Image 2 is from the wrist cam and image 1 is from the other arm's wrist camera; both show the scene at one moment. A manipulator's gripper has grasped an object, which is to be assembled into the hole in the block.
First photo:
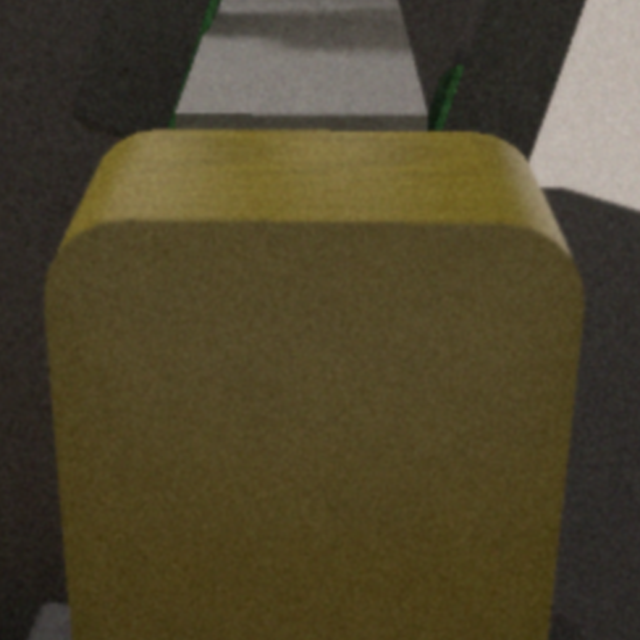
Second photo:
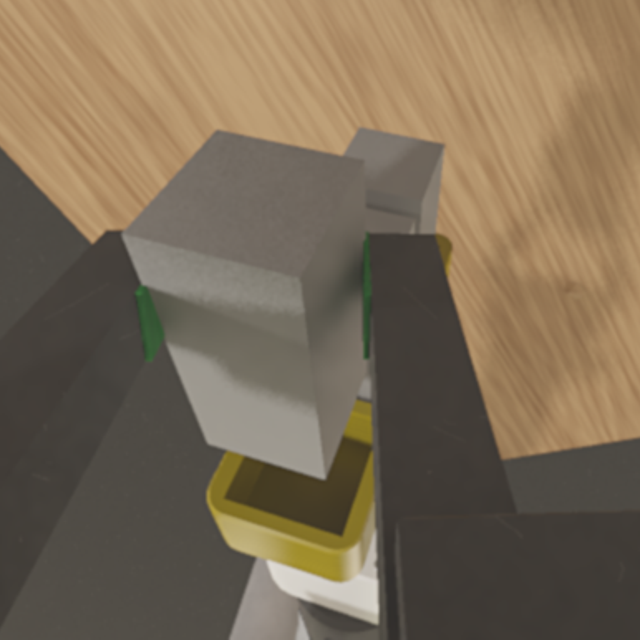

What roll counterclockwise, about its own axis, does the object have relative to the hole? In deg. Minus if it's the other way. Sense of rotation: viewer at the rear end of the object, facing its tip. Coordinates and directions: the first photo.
0
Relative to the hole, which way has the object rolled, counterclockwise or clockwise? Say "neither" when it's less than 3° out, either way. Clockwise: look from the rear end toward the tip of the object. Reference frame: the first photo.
neither
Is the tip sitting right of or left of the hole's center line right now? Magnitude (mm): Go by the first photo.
Left, 1.7 mm
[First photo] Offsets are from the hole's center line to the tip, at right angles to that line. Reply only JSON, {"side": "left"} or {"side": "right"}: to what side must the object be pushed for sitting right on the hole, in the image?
{"side": "right"}
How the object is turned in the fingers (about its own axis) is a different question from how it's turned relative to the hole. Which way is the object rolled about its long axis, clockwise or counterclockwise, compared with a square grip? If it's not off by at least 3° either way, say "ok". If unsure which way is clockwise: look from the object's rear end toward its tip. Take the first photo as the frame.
Clockwise
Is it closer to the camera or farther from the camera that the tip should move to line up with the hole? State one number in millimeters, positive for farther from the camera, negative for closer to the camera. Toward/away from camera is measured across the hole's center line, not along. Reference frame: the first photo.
-0.1
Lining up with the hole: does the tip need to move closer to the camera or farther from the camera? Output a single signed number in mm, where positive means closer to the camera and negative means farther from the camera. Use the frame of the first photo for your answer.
+0.1
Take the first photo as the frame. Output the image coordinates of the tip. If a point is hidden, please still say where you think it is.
(300, 233)
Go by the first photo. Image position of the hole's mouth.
(314, 327)
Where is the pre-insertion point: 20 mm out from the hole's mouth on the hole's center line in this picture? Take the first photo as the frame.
(315, 248)
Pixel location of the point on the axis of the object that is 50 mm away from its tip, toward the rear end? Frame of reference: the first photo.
(305, 109)
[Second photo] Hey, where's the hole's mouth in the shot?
(306, 457)
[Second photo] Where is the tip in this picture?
(291, 405)
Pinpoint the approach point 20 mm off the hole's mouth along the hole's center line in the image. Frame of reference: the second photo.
(300, 418)
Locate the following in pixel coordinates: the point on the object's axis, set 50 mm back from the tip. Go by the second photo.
(263, 251)
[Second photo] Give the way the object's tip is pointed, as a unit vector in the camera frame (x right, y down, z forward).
[-0.04, 0.72, 0.69]
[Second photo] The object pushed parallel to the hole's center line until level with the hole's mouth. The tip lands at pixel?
(300, 455)
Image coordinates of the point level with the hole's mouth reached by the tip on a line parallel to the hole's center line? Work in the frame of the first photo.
(296, 327)
